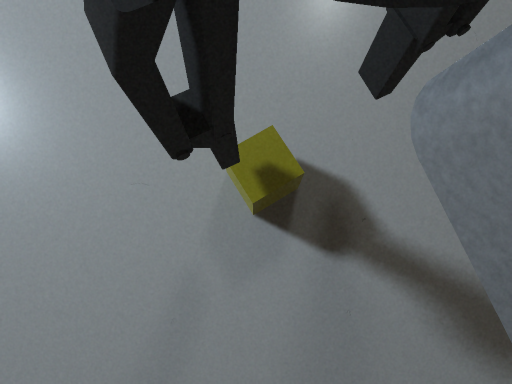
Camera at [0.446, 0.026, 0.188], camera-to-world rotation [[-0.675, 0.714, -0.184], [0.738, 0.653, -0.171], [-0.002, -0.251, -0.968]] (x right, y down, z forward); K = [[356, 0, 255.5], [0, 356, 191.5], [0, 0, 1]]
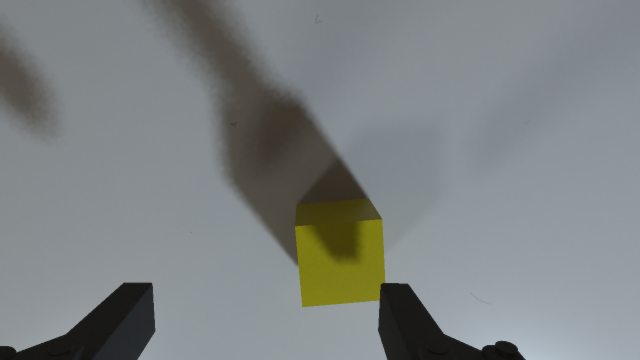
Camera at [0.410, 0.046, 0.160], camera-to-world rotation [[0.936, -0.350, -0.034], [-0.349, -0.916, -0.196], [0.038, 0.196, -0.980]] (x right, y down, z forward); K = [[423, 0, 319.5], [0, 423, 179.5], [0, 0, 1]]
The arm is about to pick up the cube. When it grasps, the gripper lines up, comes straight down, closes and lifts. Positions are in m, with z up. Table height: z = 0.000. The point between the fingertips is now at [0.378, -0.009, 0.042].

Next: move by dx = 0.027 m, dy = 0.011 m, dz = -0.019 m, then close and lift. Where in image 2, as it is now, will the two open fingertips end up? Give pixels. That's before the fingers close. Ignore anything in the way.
[234, 224] and [433, 225]

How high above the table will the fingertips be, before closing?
0.023 m

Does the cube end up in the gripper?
Yes

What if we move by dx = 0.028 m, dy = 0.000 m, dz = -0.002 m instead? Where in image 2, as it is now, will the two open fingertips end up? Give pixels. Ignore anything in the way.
[241, 273] and [462, 274]

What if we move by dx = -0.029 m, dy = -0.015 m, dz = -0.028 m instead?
[126, 331] and [307, 331]

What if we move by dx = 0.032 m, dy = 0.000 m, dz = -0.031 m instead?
[262, 237] and [444, 238]

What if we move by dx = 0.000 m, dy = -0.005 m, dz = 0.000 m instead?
[161, 322] and [384, 321]

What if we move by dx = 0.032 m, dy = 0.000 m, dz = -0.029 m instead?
[262, 238] and [445, 240]
